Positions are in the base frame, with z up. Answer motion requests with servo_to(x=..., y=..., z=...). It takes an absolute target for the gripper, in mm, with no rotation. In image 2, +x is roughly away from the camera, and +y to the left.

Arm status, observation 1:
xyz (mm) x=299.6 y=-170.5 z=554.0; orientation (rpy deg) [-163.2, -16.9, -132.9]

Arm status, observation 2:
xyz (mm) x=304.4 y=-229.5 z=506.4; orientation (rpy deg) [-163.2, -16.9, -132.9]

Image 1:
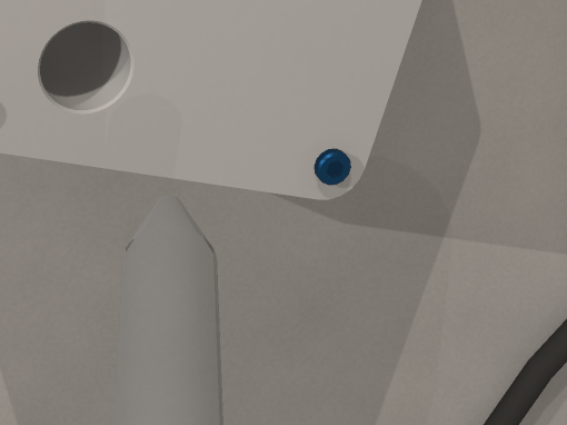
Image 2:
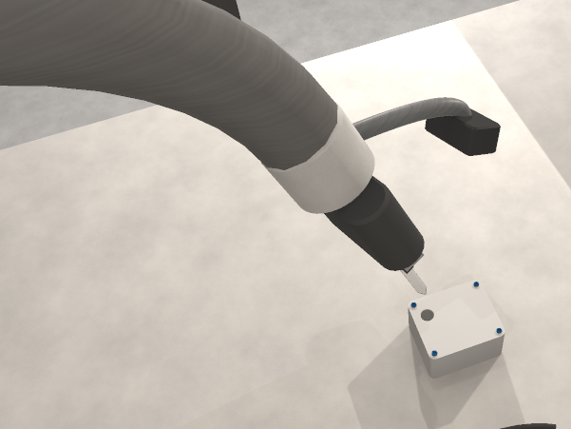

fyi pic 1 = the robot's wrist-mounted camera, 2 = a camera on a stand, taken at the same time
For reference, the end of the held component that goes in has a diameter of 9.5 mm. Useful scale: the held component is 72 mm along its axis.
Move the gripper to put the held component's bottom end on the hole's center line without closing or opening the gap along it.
servo_to(x=305.2, y=-230.7, z=506.4)
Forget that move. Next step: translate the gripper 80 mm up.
servo_to(x=304.4, y=-229.5, z=586.4)
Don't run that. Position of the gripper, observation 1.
x=299.6 y=-170.5 z=554.0
